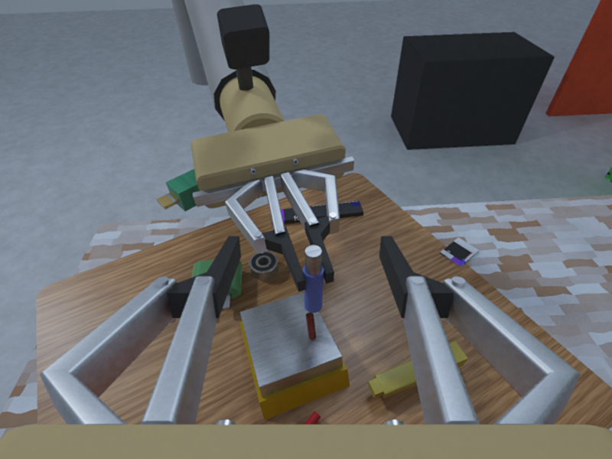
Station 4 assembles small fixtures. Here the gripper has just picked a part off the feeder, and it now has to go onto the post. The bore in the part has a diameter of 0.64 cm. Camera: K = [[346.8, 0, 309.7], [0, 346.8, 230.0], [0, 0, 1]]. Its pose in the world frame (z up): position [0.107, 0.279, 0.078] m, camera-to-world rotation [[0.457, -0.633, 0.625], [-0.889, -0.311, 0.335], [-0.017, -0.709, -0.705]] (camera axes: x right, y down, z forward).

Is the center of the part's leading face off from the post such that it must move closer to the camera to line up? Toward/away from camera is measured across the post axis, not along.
no

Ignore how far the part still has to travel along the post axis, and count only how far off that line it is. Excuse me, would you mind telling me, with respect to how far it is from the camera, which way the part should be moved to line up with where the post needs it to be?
Farther from the camera

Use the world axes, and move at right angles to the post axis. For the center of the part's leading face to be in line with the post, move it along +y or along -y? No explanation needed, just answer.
+y

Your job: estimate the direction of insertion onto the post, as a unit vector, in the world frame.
[-0.14, -0.15, -0.98]

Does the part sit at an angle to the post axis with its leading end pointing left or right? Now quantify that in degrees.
4° left

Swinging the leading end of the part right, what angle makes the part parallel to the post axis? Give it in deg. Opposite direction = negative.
4

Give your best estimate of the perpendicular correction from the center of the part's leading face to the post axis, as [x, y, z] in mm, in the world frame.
[0.6, 4.5, -0.8]

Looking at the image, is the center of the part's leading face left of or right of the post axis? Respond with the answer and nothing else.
right

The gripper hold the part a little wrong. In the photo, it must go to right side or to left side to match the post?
Left side

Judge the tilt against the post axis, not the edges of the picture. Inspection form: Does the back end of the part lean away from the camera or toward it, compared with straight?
The back end leans 9° toward the camera.

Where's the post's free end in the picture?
(309, 314)

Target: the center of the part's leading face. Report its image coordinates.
(313, 305)

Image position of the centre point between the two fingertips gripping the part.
(316, 281)

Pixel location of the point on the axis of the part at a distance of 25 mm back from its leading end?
(313, 282)

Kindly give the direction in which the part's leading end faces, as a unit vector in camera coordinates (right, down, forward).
[0.01, 0.74, 0.67]

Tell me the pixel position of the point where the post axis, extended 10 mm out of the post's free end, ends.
(308, 304)

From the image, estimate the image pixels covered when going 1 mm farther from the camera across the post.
1.0

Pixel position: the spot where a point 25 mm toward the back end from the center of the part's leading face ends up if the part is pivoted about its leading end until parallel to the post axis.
(310, 278)

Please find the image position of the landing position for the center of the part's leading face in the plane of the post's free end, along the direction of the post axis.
(314, 317)
